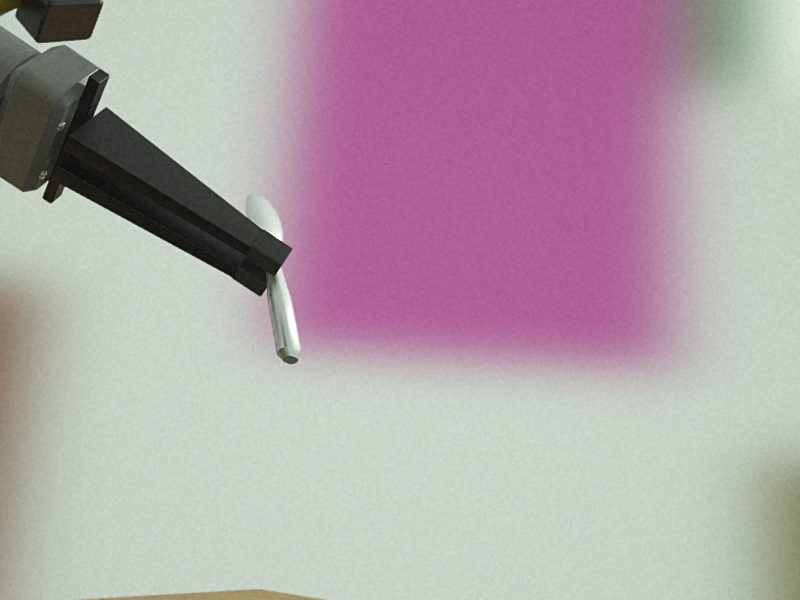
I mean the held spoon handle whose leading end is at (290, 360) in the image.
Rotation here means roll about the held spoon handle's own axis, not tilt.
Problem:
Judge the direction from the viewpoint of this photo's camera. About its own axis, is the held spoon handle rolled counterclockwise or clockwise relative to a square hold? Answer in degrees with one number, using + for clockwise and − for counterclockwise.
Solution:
17
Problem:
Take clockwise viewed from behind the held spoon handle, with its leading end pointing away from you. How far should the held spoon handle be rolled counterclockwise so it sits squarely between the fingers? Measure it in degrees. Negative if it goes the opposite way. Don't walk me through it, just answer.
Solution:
-17
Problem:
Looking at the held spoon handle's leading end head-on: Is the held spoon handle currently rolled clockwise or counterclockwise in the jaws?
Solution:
clockwise
